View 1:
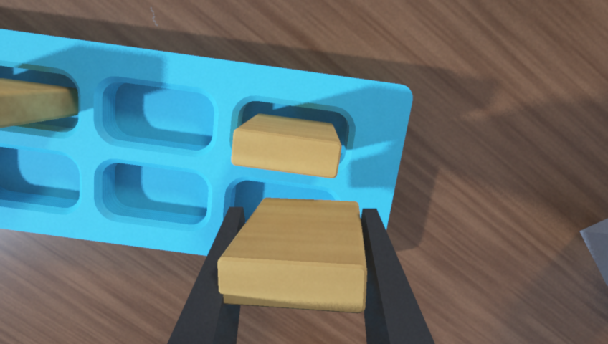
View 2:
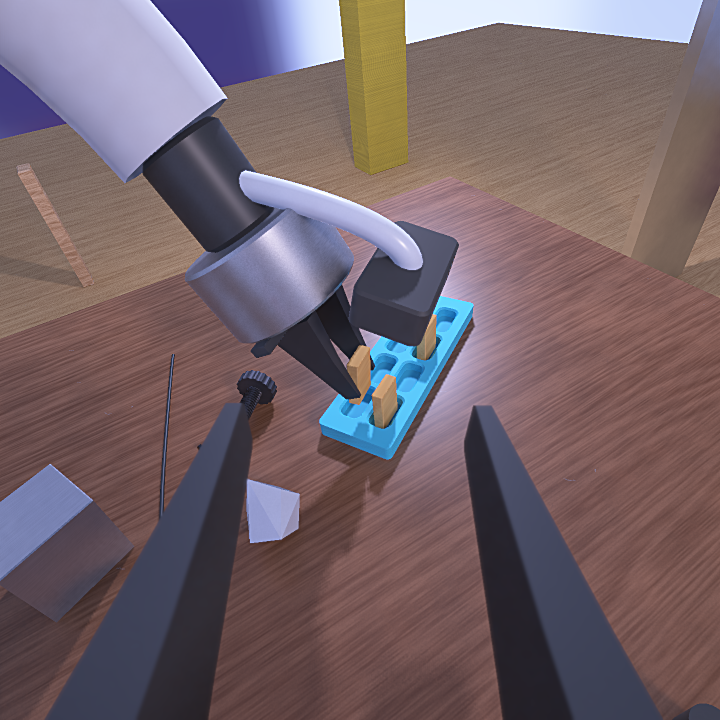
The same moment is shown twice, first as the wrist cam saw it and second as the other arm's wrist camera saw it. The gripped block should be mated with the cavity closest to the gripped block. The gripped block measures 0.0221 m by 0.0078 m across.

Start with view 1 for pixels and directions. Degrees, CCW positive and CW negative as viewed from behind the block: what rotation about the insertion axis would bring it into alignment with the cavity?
-7.1°

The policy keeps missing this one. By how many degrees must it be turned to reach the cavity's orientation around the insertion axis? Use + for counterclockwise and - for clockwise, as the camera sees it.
-7.1°

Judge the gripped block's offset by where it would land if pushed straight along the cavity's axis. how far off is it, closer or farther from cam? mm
closer, 7 mm

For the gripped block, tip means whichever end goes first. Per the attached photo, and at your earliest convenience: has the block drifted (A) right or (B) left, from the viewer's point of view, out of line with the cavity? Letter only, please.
A

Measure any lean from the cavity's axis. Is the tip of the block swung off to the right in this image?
Yes.
